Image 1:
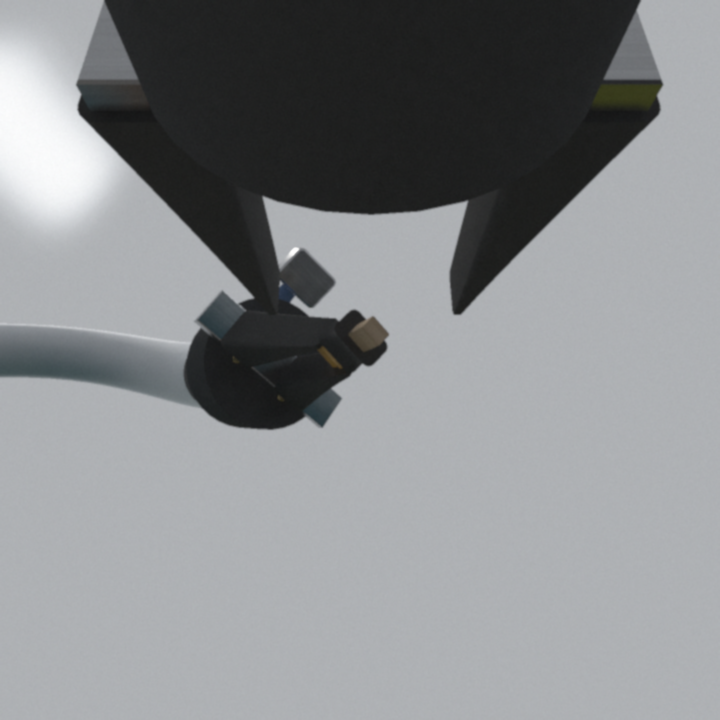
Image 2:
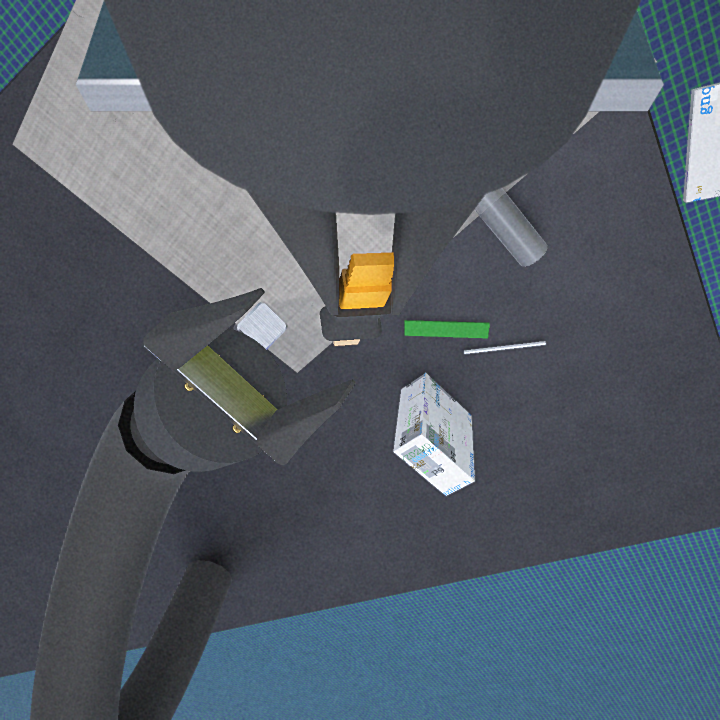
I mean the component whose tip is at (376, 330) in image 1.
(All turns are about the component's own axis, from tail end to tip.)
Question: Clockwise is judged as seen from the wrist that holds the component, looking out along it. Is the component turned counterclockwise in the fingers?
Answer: Yes
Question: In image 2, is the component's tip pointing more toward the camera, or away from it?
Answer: Away
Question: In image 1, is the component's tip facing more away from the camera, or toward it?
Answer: Toward
